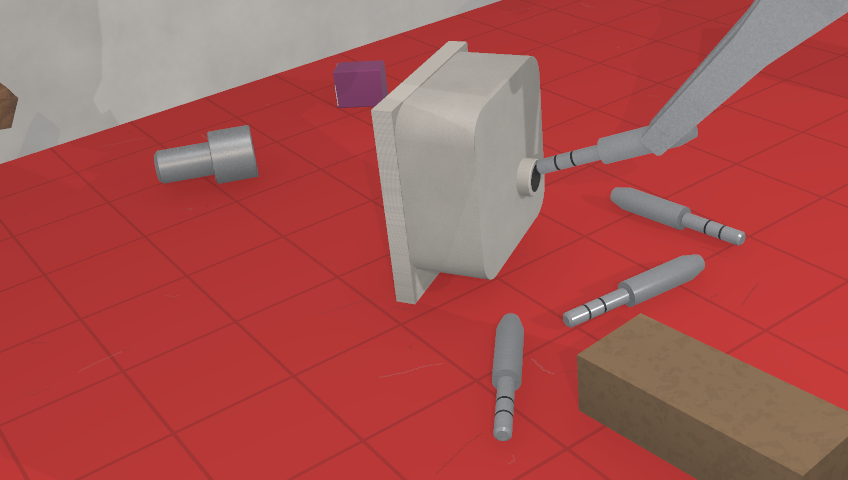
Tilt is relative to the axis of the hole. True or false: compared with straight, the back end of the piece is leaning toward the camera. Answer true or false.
true
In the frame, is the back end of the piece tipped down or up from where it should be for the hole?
up
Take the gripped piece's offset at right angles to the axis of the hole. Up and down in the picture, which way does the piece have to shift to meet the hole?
Down
